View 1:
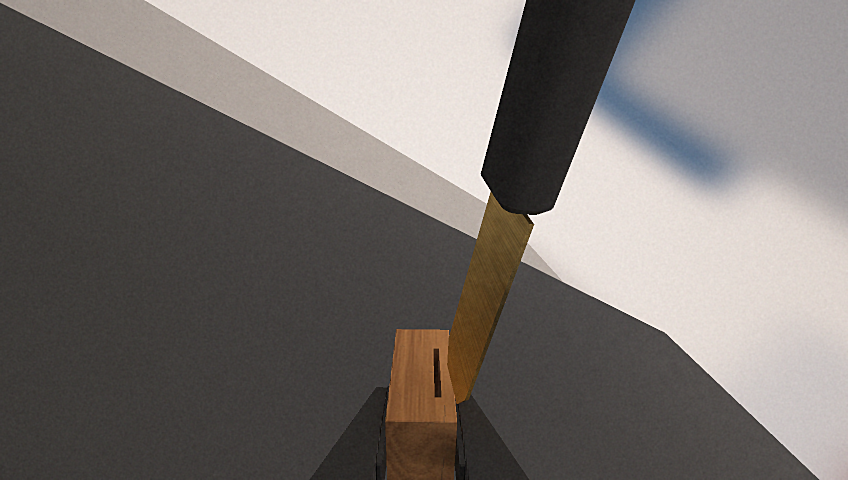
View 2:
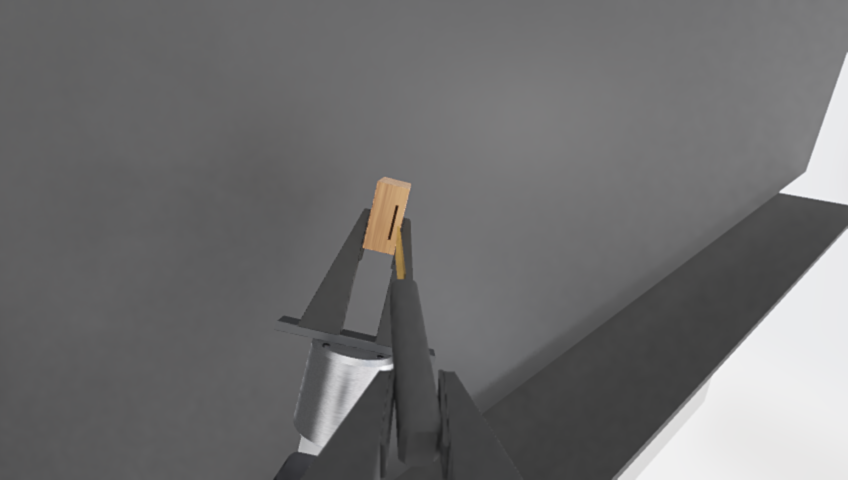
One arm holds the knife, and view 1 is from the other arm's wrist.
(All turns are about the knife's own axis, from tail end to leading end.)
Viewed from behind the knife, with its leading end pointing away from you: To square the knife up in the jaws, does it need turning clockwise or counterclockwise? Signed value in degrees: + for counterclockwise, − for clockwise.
3
